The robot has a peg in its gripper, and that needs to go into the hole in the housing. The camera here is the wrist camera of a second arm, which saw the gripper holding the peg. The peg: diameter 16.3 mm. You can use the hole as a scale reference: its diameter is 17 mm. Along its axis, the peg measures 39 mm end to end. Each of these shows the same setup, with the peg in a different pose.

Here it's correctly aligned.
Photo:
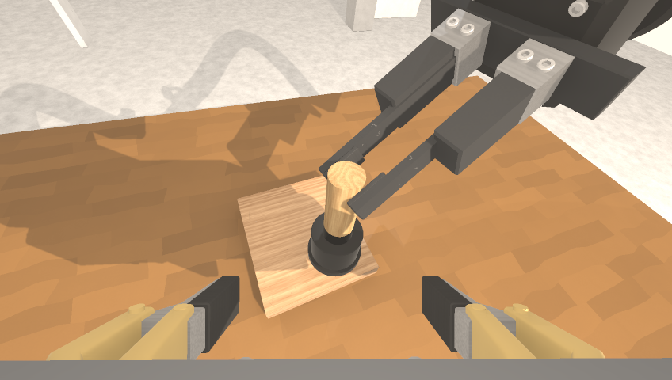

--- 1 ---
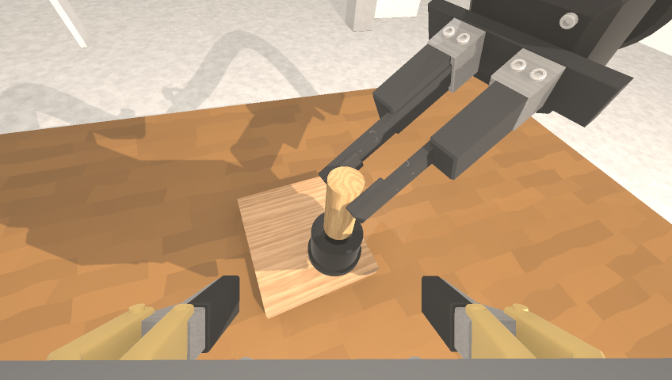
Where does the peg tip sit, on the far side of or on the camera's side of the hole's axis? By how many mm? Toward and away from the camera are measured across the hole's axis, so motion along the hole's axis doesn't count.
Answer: 0 mm
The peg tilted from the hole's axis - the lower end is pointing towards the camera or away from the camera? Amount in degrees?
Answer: Towards, 0.2°

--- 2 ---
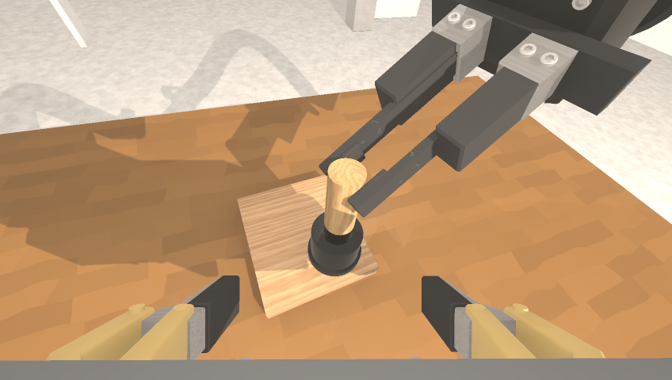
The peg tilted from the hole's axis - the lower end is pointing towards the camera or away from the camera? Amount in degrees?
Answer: Towards, 0.2°

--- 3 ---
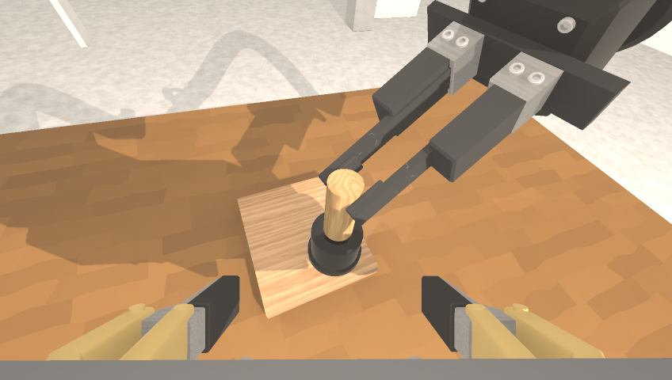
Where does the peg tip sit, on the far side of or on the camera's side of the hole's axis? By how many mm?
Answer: 0 mm
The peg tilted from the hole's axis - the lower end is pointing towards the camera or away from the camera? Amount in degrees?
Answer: 0.0°

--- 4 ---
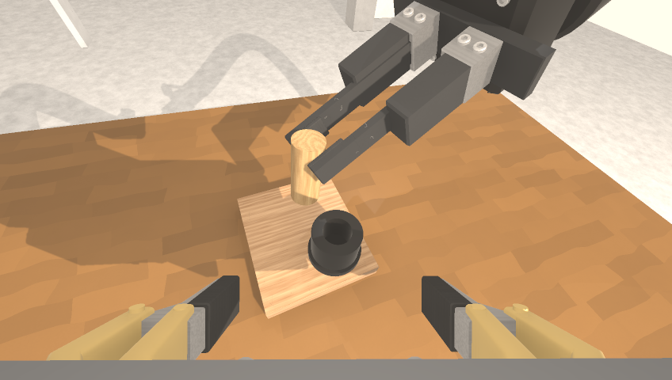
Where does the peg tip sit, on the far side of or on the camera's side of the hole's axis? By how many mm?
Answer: Far side, 18 mm
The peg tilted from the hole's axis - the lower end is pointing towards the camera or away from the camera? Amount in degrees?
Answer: Towards, 2.0°

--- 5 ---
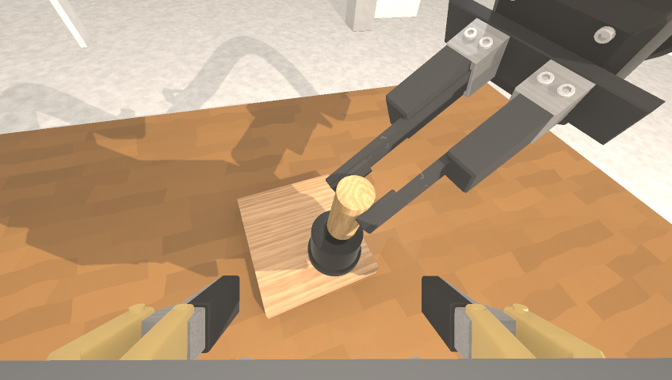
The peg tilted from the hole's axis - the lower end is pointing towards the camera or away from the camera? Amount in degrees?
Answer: Away, 9.6°

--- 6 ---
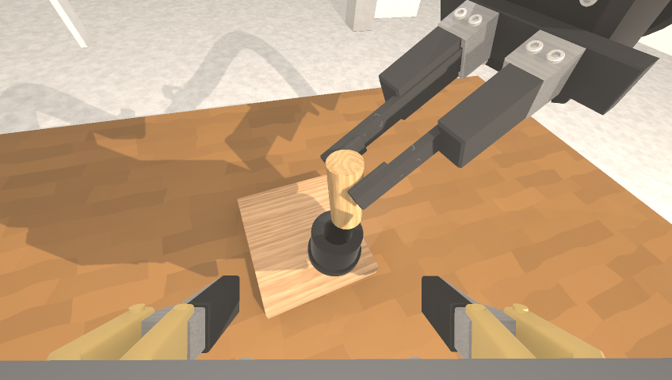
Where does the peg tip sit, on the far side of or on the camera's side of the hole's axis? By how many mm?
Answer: Far side, 3 mm
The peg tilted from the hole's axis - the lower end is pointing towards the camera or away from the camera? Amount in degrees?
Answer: Towards, 1.8°

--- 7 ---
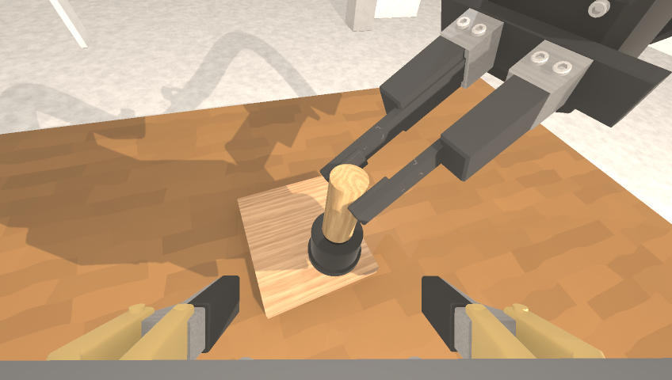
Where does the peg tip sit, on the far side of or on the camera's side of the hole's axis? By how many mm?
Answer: Camera's side, 5 mm
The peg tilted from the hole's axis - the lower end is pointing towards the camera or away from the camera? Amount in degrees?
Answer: Towards, 2.2°
